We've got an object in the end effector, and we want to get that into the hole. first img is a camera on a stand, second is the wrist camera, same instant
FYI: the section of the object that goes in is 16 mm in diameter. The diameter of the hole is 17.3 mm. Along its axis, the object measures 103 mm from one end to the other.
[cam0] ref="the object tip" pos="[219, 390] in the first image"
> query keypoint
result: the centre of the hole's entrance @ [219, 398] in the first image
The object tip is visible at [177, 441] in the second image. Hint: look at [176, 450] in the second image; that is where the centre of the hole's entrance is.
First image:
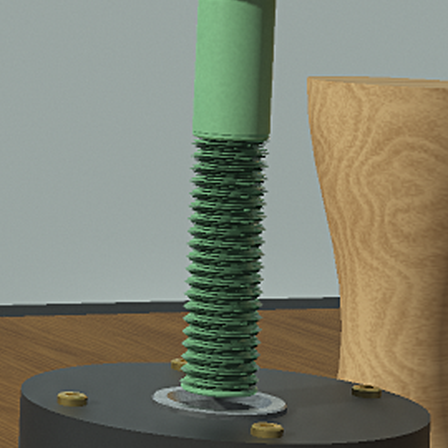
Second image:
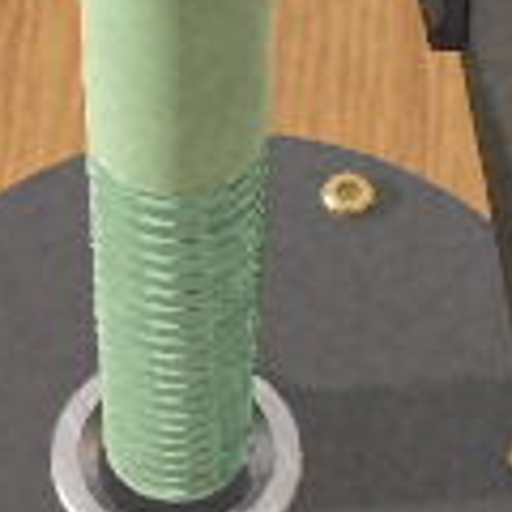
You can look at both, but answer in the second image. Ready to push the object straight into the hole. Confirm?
Yes. It's lined up and straight, so slide it straight in.
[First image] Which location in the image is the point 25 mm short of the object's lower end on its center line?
[224, 268]
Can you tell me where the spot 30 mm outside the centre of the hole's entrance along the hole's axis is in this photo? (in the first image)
[225, 251]
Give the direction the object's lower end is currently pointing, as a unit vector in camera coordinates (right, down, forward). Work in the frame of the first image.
[-0.04, 1.00, 0.04]
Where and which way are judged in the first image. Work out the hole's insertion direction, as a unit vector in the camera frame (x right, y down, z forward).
[-0.04, 1.00, 0.04]
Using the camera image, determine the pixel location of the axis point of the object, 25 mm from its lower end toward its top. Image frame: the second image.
[177, 308]
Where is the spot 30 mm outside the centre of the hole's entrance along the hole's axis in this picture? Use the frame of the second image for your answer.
[176, 289]
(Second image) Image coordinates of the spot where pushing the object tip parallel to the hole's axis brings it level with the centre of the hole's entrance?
[177, 449]
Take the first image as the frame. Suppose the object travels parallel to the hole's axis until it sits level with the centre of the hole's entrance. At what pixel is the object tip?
[218, 398]
